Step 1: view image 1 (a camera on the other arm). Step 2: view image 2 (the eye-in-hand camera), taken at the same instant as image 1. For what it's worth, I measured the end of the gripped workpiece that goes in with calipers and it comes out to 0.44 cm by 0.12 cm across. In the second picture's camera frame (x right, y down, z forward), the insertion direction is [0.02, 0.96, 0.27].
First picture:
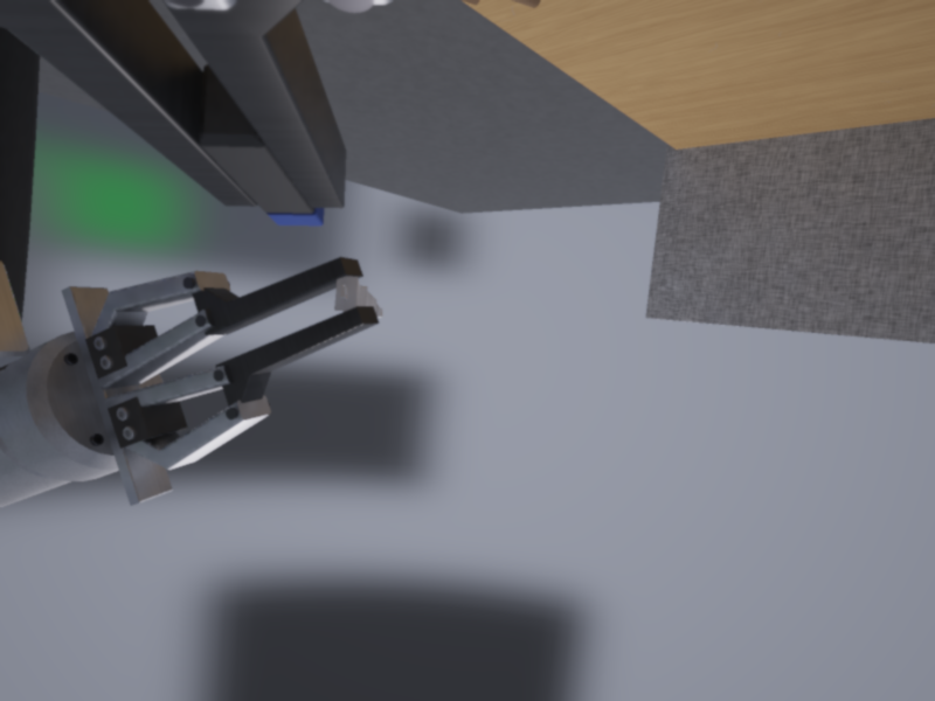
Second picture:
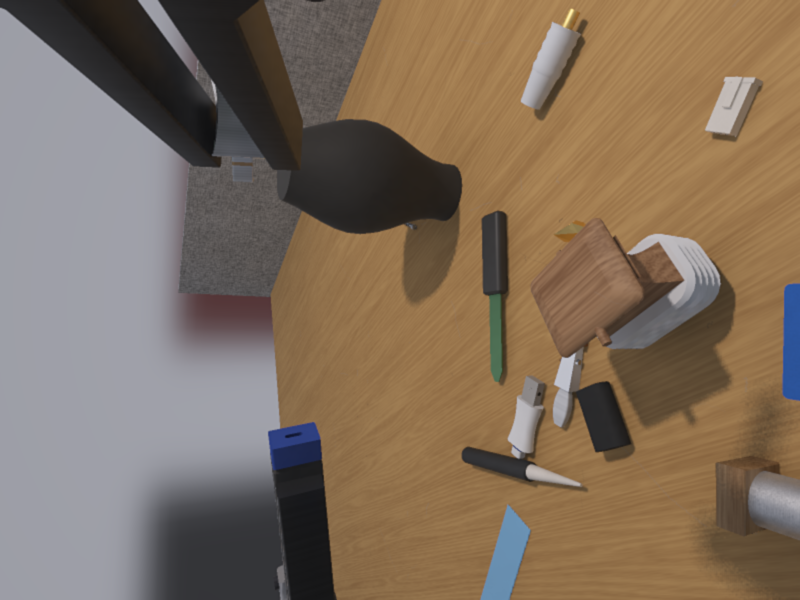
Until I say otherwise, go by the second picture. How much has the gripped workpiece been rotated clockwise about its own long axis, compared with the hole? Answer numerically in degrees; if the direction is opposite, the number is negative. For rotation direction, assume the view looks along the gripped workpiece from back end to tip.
-4
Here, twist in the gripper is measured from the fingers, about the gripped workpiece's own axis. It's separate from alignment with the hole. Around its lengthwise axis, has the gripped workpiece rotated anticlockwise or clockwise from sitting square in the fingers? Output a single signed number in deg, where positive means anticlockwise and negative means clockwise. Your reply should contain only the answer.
23
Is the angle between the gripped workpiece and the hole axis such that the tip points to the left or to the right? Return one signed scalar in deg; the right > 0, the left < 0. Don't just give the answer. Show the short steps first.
Tip at (243, 181)
10 mm back along its center line: (241, 135)
If it were straight, that would be at (237, 135)
The difference has a component of 3.1 px to the right
At about 4.77 px/mm, that's 3.1 / 4.77 = 0.6 mm
Its back end leans asin(0.6 / 10) = 3° that way, so its tip points to the left
Final answer: -3
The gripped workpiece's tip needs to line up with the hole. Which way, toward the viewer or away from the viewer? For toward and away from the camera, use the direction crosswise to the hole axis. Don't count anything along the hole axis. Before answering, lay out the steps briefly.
The second picture: tip at (243, 181), hole at (293, 435)
The first picture: tip at (343, 291), hole at (301, 195)
Let g be the gap along the axis, d the offset away from the second picture's camera, and s the offset to the right in the second picture
s ≈ -5.4 mm
In the second picture it looks 57.0 mm out along the axis: 0.87 g + 0.5 d + 0.01 s = 57.0
In the first picture it looks -7.7 mm across the axis (right is positive): 0.83 d + 0.56 s = -7.7
Solving: g = 68.8 mm, d = -5.6 mm
Final answer: away
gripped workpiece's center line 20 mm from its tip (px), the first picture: (354, 299)
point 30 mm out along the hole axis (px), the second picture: (283, 333)
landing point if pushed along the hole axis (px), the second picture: (274, 449)
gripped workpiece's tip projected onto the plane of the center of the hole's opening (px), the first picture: (275, 220)
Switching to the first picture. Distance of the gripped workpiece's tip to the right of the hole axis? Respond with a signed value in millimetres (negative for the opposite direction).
-5.3
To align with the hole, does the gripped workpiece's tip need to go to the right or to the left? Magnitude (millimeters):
5.3 mm right
